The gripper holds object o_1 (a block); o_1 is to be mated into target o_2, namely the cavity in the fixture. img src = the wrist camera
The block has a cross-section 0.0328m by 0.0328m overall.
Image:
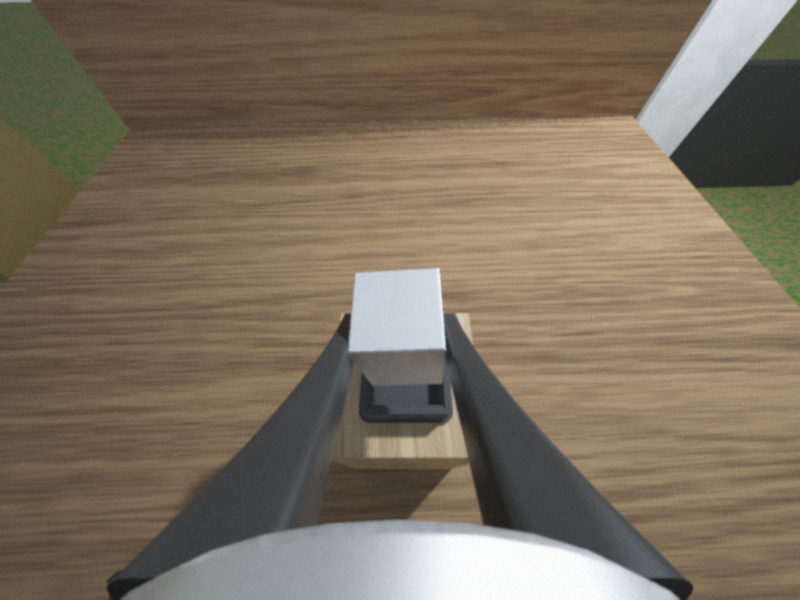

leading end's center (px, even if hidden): x=406, y=351
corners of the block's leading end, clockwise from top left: x=376, y=323, x=436, y=321, x=440, y=383, x=373, y=384
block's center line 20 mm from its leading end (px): x=402, y=336
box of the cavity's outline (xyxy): [371, 339, 441, 404]
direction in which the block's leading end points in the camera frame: [0.10, 0.49, 0.87]
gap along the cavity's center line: 21.4 mm
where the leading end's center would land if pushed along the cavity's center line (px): x=405, y=366
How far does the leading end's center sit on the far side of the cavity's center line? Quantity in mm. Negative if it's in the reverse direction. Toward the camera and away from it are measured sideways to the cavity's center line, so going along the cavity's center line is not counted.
+2.2
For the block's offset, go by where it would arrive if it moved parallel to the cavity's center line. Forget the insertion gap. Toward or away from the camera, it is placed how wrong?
Too far away from the camera
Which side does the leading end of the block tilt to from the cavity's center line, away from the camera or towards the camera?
away
